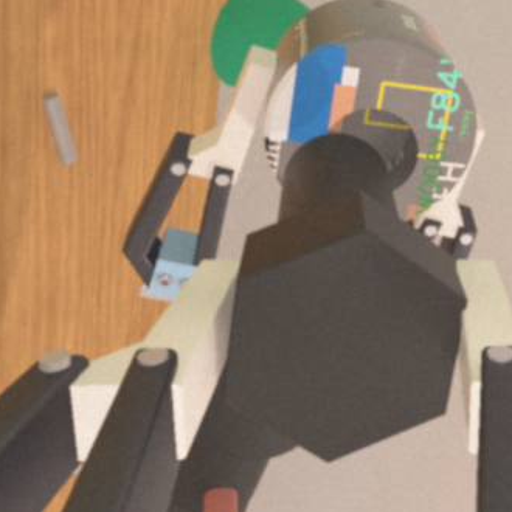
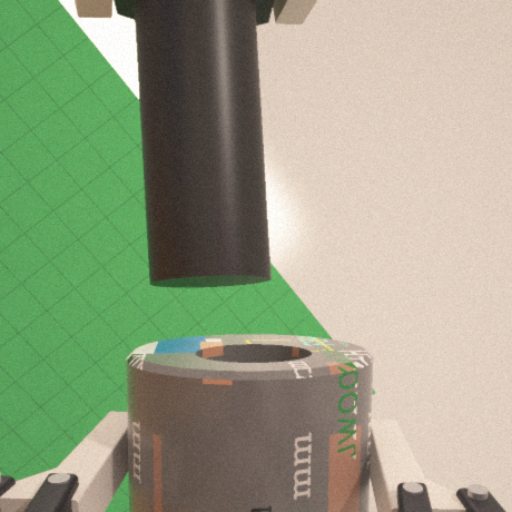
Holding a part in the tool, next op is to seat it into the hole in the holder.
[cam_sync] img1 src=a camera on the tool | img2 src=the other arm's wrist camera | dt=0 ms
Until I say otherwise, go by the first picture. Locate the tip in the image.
(336, 183)
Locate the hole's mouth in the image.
(370, 154)
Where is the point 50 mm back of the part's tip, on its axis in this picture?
(340, 248)
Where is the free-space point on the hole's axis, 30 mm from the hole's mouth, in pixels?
(378, 197)
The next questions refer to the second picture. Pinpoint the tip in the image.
(211, 282)
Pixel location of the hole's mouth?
(254, 352)
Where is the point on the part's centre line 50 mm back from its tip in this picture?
(200, 94)
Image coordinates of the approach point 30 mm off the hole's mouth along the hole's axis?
(254, 242)
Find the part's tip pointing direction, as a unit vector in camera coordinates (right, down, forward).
[0.06, 1.00, -0.01]
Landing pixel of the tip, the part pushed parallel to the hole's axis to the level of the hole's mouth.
(212, 354)
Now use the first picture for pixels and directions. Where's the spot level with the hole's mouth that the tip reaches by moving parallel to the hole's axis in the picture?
(333, 156)
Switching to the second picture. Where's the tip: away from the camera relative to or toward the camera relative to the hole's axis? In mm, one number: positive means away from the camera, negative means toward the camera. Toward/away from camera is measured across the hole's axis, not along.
-3.0
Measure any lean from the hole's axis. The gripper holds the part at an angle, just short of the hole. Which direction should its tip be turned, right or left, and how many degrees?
Left, 3 degrees
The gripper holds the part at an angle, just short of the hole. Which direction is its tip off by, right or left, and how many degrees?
Right, 3 degrees
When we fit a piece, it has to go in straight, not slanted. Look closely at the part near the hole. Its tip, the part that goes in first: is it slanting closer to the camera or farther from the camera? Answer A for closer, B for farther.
A
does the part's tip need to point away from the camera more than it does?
yes
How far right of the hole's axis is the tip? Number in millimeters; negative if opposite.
-11.4
